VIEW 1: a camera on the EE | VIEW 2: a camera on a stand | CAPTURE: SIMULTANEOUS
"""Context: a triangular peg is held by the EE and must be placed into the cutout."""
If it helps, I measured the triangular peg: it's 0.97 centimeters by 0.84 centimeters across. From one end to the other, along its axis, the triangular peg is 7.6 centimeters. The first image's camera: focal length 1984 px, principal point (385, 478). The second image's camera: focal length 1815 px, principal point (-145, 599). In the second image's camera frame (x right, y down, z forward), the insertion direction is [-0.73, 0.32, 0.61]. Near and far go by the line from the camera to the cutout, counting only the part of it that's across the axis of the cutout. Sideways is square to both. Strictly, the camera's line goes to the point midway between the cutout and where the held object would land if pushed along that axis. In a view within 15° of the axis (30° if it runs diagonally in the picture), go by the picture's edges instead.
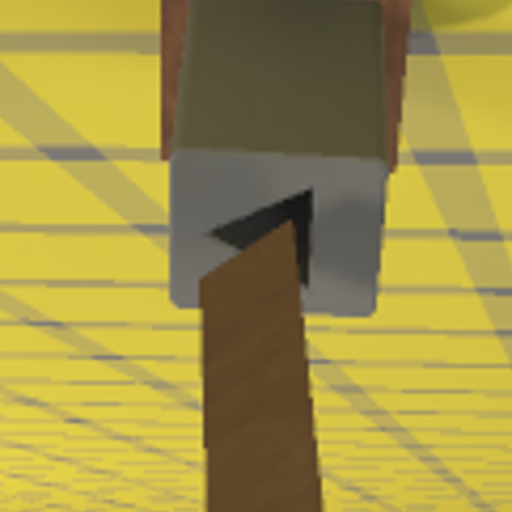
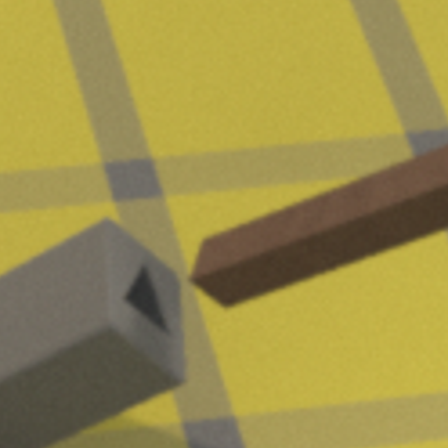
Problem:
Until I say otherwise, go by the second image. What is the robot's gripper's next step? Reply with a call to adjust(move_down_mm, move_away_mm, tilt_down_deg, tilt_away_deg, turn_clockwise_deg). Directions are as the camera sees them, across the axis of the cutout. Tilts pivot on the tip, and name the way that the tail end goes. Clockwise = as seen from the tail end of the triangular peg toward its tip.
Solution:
adjust(-0.6, -2.0, -6, -1, 8)
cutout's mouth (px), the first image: (276, 238)
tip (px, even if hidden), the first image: (264, 268)
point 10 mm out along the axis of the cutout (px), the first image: (273, 305)
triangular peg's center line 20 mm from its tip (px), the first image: (275, 402)
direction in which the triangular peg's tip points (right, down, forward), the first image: [-0.09, -0.60, 0.79]
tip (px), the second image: (202, 277)
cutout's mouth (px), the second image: (147, 299)
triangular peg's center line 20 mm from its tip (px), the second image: (344, 224)
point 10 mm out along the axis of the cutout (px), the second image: (211, 267)
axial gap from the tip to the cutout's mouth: 7.3 mm
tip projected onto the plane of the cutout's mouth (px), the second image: (155, 301)
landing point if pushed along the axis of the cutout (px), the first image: (267, 220)
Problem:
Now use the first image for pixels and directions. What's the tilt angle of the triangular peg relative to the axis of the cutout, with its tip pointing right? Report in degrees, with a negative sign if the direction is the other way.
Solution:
-4
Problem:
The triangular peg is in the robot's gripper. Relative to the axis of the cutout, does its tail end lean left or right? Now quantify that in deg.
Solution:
4° right
